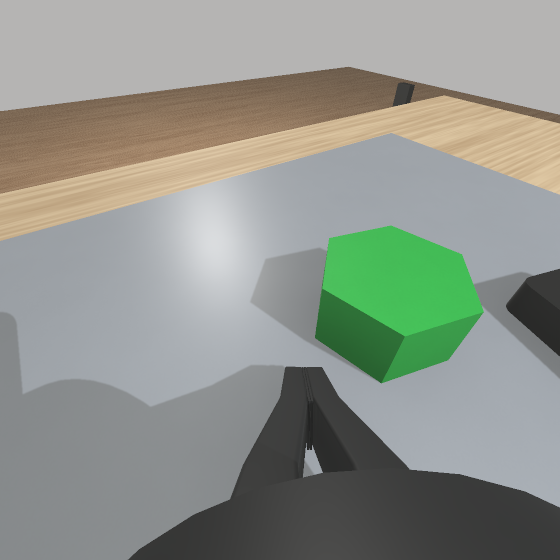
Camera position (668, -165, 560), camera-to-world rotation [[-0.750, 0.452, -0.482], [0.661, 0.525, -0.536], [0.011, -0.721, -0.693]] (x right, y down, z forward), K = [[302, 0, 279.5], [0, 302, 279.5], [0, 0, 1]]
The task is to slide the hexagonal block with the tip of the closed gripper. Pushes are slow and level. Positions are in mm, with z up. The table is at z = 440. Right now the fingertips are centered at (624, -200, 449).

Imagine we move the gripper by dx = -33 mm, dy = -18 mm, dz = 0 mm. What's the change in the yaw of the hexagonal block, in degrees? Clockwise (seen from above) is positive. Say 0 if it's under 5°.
18

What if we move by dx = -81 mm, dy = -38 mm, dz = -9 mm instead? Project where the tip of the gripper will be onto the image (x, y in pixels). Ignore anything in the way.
(353, 264)

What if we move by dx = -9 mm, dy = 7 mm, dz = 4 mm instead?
(333, 380)
